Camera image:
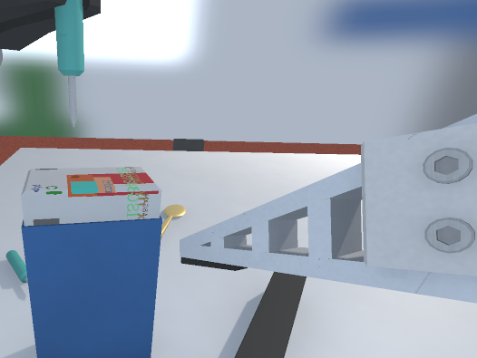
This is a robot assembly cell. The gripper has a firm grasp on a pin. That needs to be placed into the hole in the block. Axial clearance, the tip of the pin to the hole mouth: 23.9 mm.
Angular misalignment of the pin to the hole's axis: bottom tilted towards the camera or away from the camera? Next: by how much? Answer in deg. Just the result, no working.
towards, 2°

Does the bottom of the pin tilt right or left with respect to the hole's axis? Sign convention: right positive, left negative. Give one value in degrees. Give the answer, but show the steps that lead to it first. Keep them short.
Bottom at (73, 127)
30 mm back along its center line: (70, 48)
If it were straight, that would be at (70, 48)
The difference has a component of 0.4 px left
At about 2.62 px/mm, that's 0.4 / 2.62 = 0.2 mm
Its rear end leans asin(0.2 / 30) = 0° that way
Answer: 0

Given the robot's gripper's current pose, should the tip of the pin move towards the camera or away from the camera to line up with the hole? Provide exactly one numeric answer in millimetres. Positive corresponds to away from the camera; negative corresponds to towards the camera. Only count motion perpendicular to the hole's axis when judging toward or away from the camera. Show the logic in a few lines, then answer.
Bottom at (73, 127), hole at (74, 176)
Gap along the axis ≈ 23.9 mm
Pushed straight in, it lands at (75, 180)
Its miss has a component of 4.2 px towards the camera
Scale that way ≈ 0.66 px/mm
Offset = 4.2 / 0.66 = 6.4 mm
Answer: 6.4

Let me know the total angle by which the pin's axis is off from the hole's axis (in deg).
2°
